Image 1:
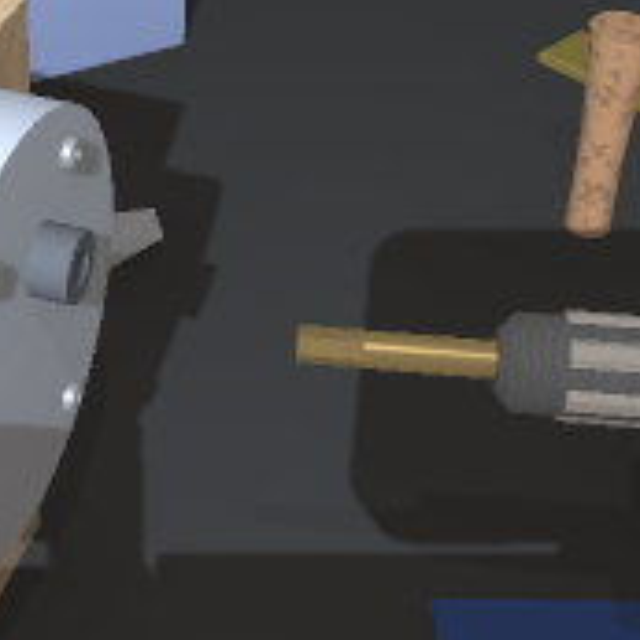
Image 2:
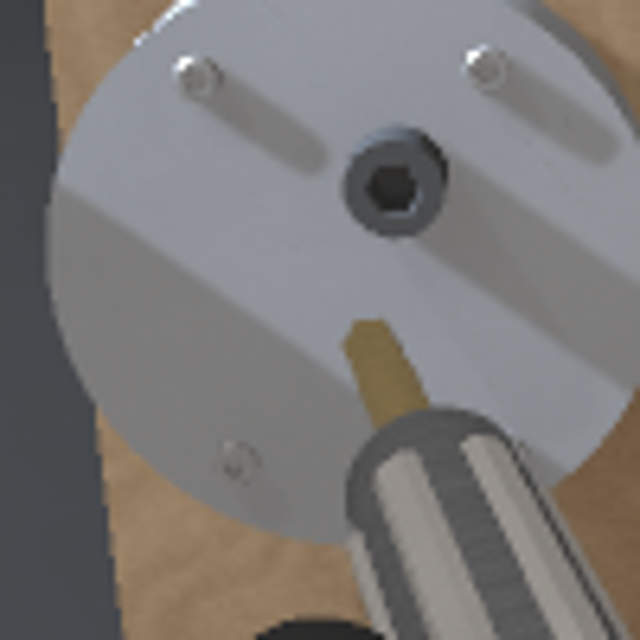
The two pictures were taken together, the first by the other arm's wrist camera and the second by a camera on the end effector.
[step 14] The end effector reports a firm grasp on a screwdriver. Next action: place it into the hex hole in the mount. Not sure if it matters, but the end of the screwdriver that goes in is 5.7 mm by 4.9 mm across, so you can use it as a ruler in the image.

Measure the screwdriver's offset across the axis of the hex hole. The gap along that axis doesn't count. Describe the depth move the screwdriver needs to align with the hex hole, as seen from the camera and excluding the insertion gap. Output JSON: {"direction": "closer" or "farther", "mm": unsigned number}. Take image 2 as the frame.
{"direction": "closer", "mm": 4.8}
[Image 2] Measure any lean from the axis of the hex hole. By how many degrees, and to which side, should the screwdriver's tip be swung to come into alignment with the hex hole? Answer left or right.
14.5 degrees, right
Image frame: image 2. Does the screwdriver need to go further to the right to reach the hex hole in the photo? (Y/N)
N
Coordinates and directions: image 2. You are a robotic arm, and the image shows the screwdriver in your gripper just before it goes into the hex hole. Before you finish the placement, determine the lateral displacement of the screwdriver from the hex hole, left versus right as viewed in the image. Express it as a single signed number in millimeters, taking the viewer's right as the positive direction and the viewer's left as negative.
+1.7 mm
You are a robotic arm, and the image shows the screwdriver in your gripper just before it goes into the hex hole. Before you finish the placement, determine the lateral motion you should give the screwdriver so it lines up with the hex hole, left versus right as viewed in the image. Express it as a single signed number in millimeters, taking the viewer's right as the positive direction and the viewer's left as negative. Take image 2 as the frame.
-1.7 mm
